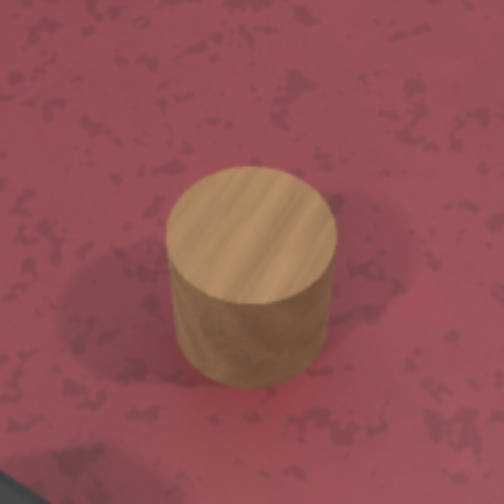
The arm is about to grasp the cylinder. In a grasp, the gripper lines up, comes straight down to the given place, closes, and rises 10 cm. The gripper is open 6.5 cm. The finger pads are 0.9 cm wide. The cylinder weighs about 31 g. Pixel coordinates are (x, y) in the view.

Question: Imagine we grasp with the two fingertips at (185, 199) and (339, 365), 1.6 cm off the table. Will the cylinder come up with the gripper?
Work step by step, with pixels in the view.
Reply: Way in: clear.
The fingers overlap it by 2.3 cm from their tips.
Width at the pads: 4.0 cm
Once gripped, the pads press on it head-on.
Weight: about 31 g
Center of mass: (251, 280), 0.3 cm horizontally from the middle of where it's gripped
The pads can hold that.
Answer: Yes
